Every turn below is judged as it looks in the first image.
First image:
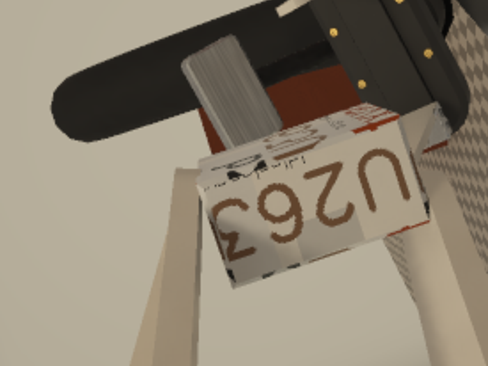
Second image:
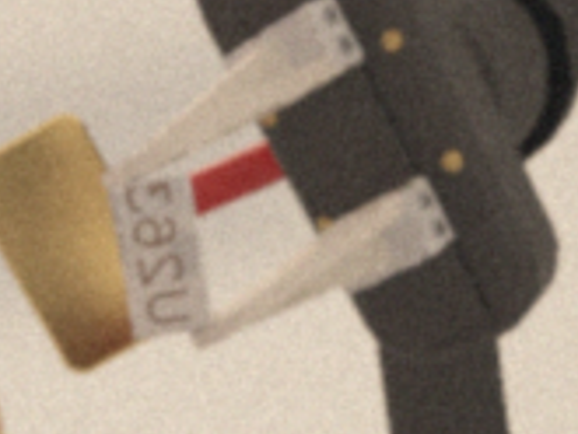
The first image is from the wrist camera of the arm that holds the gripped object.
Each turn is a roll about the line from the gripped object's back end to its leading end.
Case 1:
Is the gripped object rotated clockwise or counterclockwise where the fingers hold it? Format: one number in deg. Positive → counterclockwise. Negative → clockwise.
19
